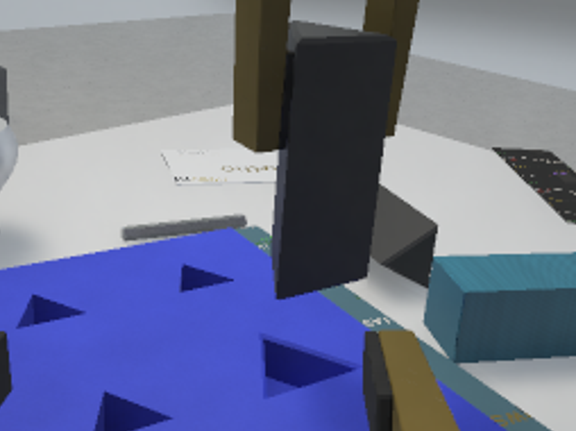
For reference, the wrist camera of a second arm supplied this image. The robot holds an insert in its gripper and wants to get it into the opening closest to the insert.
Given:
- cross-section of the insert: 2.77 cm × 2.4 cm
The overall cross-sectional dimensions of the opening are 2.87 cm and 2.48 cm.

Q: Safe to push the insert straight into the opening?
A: Yes. It's lined up and straight, so push it straight in.
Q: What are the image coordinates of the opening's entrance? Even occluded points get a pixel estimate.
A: [296, 364]
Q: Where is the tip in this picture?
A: [304, 278]
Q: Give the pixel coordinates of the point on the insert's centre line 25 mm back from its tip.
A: [313, 186]
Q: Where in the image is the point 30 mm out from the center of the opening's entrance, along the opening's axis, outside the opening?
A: [306, 262]
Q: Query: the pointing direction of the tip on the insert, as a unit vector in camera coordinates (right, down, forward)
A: [-0.08, 0.93, 0.37]
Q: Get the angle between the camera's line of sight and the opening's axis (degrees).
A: 58°
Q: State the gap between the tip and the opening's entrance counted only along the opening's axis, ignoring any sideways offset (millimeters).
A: 25.4 mm
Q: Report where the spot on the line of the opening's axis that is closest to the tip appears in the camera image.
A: [304, 278]
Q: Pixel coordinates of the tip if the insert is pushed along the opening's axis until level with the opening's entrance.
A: [295, 365]
